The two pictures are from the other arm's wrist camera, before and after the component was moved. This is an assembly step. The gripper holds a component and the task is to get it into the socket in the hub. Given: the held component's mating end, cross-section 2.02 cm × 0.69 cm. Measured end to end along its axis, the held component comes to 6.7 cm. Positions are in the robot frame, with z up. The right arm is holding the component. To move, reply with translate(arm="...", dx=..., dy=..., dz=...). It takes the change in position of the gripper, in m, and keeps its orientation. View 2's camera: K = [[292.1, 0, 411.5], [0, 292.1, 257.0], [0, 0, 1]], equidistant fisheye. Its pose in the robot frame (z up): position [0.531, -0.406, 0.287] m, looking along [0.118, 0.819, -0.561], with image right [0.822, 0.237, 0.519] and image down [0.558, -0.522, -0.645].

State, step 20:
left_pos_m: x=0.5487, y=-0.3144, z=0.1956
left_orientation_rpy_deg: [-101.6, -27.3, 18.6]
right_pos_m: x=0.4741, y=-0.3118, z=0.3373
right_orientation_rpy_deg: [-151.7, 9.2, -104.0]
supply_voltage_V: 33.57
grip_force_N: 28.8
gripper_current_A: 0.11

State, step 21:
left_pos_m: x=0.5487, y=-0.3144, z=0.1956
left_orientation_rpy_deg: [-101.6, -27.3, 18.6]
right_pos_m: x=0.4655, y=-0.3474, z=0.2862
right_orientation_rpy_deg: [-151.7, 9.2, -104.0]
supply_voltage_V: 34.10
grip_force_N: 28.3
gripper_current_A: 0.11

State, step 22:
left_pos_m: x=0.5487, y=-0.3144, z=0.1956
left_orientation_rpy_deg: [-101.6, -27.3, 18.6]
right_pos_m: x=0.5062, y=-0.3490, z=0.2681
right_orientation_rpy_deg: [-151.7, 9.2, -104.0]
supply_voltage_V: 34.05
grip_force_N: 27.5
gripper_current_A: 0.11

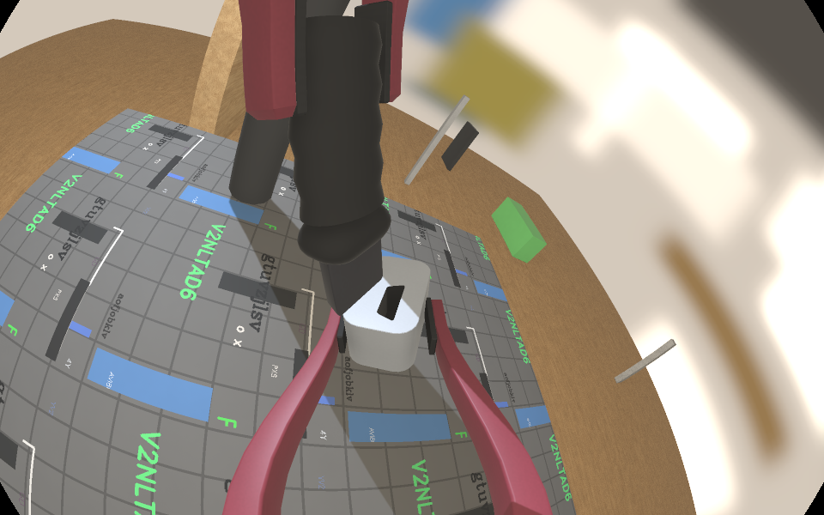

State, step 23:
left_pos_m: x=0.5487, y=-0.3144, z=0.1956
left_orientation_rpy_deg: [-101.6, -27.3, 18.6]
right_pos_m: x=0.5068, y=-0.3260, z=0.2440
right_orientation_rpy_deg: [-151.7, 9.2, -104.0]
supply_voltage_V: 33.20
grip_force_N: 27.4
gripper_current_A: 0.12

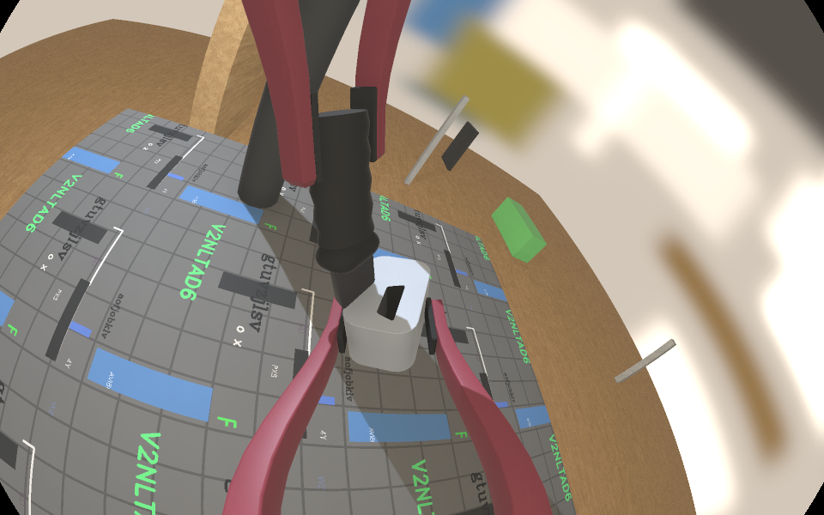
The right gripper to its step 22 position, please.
translate(arm="right", dx=-0.0006, dy=-0.0230, dz=0.0241)
